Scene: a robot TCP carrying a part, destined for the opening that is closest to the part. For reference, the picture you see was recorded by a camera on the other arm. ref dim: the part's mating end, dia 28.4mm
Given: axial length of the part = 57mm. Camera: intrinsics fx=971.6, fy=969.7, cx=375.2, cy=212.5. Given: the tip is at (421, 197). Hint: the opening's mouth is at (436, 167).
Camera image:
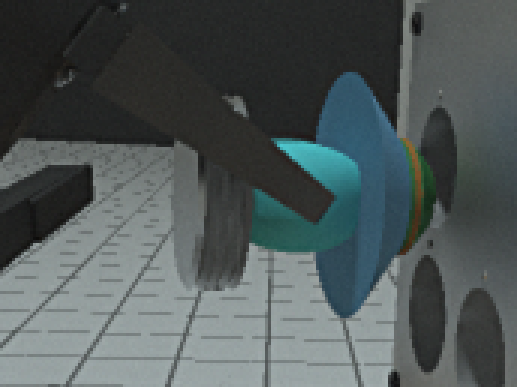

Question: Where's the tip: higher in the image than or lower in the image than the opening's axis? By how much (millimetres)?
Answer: 7.3 mm lower
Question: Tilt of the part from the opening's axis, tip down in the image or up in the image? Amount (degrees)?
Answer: 0.1 degrees up
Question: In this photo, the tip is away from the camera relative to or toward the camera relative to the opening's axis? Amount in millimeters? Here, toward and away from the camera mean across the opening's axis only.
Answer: Can't tell exactly from this view: probably between 2.0 mm toward and 8.0 mm away. A closer look or another angle would help.
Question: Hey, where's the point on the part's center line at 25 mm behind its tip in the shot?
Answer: (322, 194)
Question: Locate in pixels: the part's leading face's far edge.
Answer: (409, 196)
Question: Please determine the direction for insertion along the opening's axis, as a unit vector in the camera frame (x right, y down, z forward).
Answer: [0.97, 0.02, 0.26]
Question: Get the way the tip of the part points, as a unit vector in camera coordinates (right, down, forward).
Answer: [0.94, 0.02, 0.33]
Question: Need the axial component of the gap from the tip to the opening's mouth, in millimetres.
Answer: 3.1
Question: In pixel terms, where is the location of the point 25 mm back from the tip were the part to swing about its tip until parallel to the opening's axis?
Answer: (320, 194)
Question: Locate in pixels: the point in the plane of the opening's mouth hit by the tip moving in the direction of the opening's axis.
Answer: (433, 197)
